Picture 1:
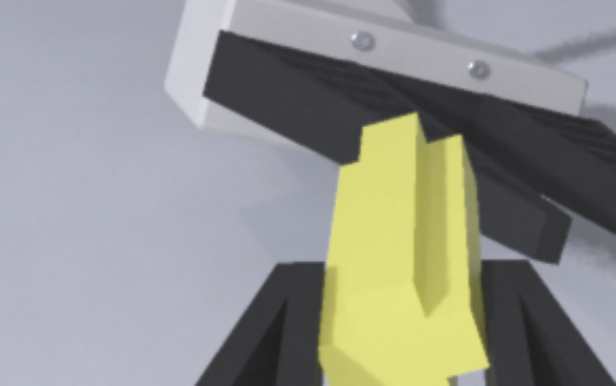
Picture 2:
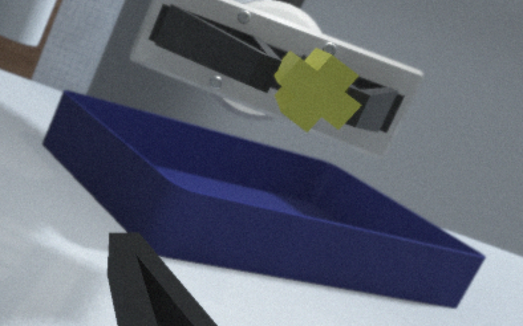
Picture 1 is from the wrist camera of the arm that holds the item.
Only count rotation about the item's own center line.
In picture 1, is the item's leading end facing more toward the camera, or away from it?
away

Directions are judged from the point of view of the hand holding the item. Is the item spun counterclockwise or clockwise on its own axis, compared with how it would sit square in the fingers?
counterclockwise
